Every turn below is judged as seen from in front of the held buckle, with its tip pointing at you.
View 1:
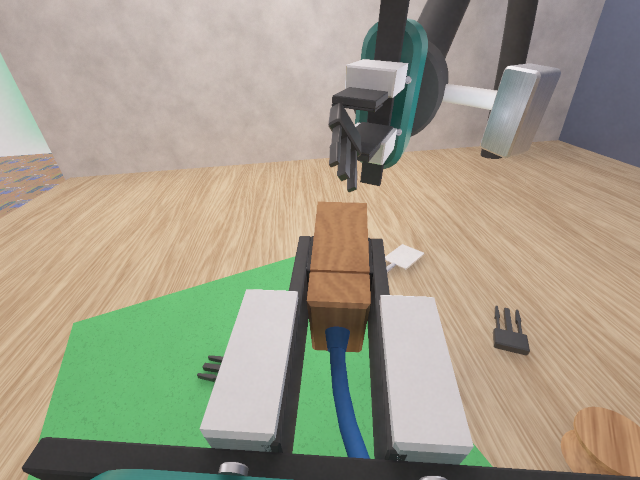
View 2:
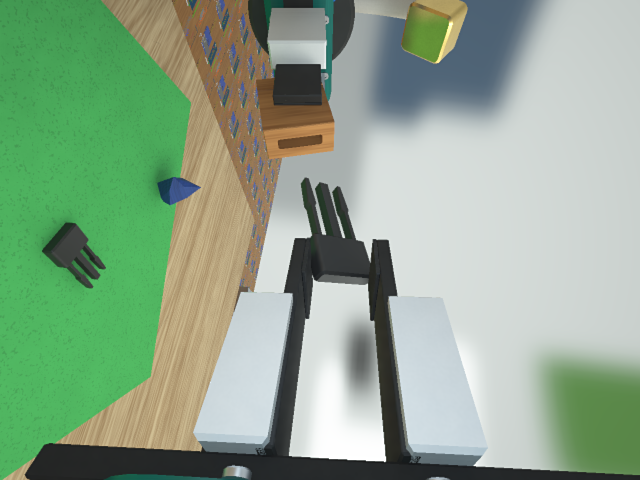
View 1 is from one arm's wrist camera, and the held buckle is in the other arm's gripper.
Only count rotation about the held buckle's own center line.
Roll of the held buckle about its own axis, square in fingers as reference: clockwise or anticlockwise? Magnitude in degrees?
Anticlockwise, 33 degrees

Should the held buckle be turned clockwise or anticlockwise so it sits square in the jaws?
Clockwise
